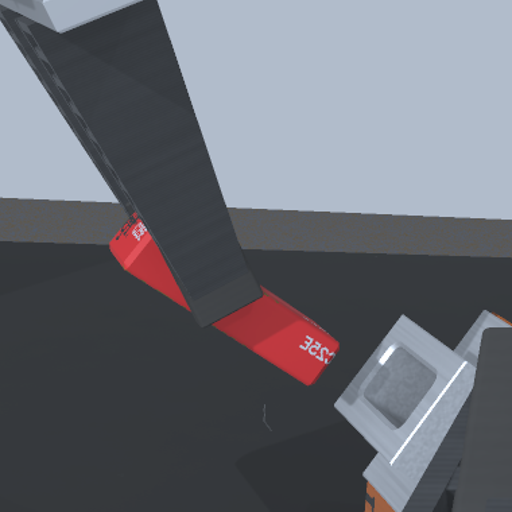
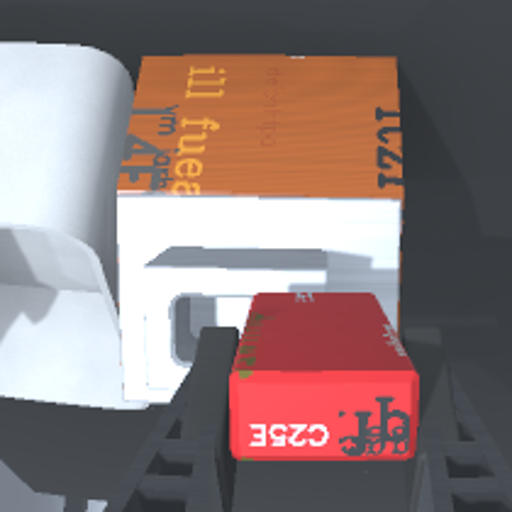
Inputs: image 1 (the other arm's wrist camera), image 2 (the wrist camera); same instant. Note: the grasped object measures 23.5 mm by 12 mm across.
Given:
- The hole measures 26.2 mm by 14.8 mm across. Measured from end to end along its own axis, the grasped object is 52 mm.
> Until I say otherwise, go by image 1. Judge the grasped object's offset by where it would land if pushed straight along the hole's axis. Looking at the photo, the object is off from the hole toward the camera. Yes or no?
No
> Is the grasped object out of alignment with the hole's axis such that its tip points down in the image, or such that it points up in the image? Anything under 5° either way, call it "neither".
neither
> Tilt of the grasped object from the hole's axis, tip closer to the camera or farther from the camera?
closer
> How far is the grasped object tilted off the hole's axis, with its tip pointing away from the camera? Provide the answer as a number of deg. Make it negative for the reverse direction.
-2
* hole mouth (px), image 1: (396, 384)
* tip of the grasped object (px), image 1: (313, 354)
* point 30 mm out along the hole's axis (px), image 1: (299, 317)
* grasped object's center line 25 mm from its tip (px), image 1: (230, 299)
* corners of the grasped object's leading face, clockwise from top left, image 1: (313, 326), (339, 349), (314, 383), (289, 359)
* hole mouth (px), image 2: (234, 332)
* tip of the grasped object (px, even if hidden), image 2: (314, 322)
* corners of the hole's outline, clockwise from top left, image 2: (172, 296), (296, 300), (295, 367), (174, 363)
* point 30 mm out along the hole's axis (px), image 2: (214, 377)
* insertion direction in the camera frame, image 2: [0.01, -0.11, 0.99]
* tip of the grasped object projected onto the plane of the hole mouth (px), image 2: (315, 306)
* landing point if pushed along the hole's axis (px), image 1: (355, 382)
